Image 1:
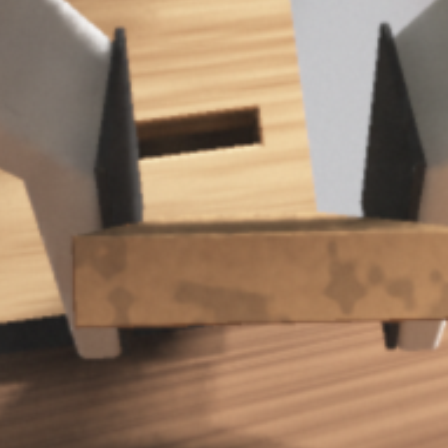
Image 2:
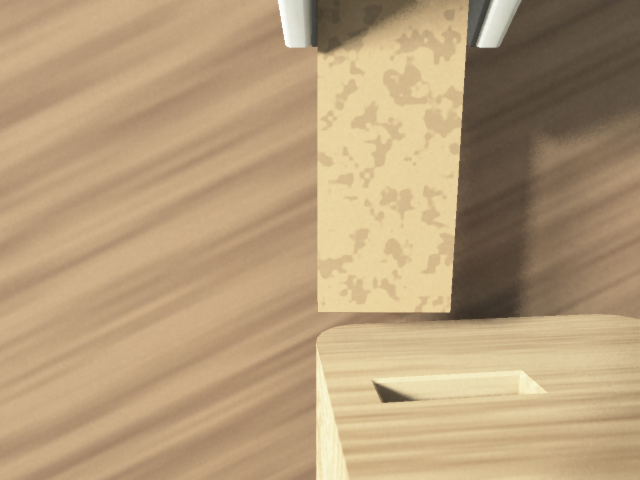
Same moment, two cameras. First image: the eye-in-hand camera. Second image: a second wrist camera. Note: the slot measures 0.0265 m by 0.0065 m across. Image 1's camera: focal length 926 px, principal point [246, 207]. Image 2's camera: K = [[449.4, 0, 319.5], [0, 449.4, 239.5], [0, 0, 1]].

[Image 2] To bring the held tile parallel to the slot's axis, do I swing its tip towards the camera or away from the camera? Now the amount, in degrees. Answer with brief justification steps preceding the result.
If it were straight, the held tile would be seen about 70° from end-on
It's seen about 70° from end-on
Its back end leans 70 - 70 = 0°
=> 0°

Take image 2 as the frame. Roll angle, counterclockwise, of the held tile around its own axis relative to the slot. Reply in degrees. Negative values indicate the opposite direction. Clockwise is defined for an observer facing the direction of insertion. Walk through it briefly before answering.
Across its tip, its midline runs from [317, 307] to [445, 307]
Matched to the slot, that would run from [318, 310] to [443, 305]
So it's rolled about 6° clockwise
=> -6

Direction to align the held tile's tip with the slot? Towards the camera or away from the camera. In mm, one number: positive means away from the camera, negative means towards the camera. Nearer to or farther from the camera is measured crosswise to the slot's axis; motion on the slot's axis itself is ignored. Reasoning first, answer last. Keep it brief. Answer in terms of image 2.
Tip at [381, 307], slot at [456, 385]
Gap along the axis ≈ 7.6 mm
Pushed straight in, it lands at [380, 342]
Its miss has a component of 34.5 px away from the camera
Scale that way ≈ 2.41 px/mm
Offset = 34.5 / 2.41 = 14.3 mm
=> -14.3
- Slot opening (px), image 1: [185, 135]
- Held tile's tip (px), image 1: [246, 231]
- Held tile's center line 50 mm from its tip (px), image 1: [253, 244]
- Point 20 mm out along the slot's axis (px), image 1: [179, 126]
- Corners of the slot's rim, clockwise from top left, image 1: [110, 127], [256, 108], [261, 144], [115, 163]
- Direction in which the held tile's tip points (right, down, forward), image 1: [-0.02, -0.01, 1.00]
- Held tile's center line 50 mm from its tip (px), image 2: [389, 45]
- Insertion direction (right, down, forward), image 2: [0.00, 0.98, 0.19]
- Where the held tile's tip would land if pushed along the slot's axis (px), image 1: [245, 229]
